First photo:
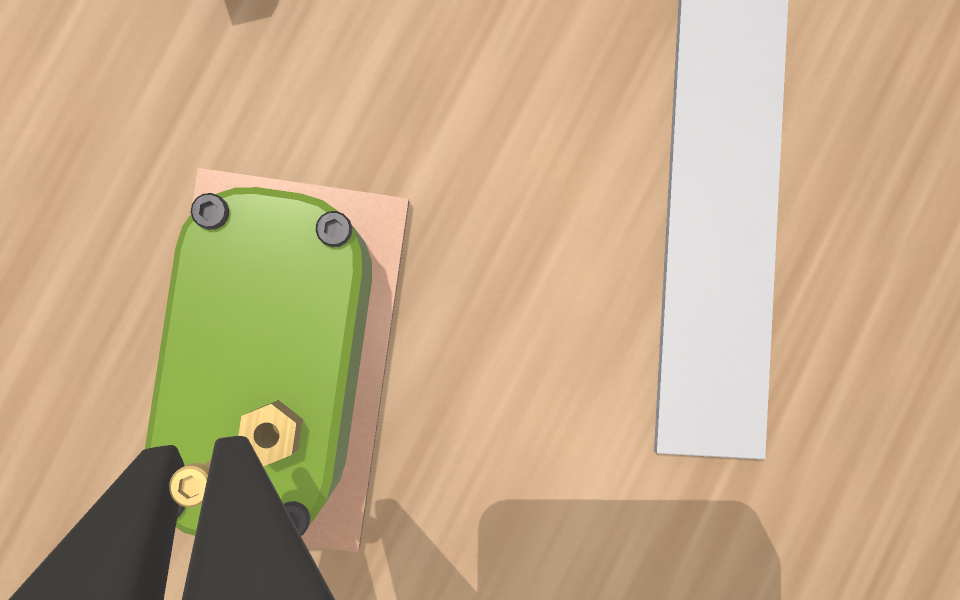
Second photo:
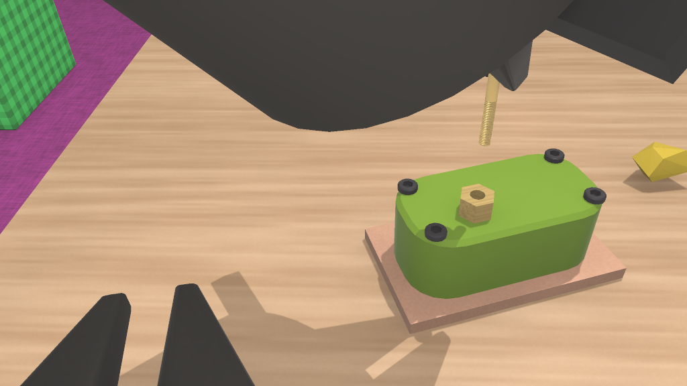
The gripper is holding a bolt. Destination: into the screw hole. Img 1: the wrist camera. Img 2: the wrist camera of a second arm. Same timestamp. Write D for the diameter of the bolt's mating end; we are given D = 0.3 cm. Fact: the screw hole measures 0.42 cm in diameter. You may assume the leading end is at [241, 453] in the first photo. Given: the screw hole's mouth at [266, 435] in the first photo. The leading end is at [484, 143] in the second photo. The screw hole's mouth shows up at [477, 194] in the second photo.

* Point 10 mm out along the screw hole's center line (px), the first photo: [252, 444]
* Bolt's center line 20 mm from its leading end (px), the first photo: [200, 480]
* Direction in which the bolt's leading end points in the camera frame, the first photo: [-0.04, 0.03, 1.00]
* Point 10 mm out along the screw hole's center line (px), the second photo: [481, 165]
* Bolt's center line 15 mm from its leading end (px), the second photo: [492, 91]
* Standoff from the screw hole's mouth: 17.3 mm
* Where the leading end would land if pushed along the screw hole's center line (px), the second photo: [476, 195]
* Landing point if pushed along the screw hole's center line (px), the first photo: [266, 437]

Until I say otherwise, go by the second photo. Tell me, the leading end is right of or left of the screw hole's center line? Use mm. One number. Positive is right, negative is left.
-0.2

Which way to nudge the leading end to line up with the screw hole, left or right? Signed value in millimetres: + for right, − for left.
0.2

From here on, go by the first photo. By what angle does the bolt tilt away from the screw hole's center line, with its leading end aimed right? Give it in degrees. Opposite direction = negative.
0.0
